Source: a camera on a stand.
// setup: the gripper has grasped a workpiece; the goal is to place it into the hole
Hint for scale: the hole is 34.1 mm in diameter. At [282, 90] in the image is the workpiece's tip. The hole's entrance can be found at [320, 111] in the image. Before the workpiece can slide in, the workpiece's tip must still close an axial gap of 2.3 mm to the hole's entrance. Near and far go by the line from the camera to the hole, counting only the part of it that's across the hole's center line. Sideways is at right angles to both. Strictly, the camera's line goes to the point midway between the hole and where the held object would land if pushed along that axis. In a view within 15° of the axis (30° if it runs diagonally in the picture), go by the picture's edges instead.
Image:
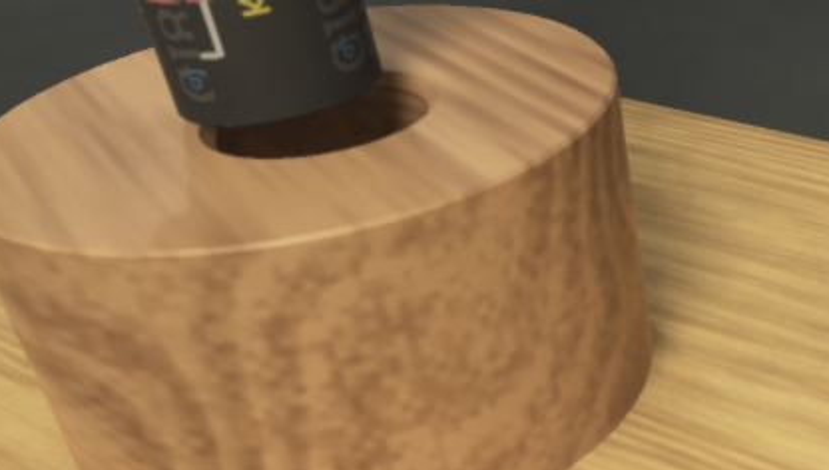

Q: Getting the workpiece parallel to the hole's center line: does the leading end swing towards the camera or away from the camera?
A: Away
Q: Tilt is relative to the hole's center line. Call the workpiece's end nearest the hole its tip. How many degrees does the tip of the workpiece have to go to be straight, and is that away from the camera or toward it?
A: 2°, away from the camera
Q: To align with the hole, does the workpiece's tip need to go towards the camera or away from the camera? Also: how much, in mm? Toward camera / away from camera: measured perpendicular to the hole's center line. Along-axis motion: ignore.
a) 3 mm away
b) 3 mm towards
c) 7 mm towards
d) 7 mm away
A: c
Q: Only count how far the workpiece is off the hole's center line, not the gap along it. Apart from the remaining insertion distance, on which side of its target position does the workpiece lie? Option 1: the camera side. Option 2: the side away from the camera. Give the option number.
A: 2
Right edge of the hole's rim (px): [424, 91]
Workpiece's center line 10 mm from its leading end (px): [262, 29]
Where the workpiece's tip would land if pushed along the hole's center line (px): [285, 103]
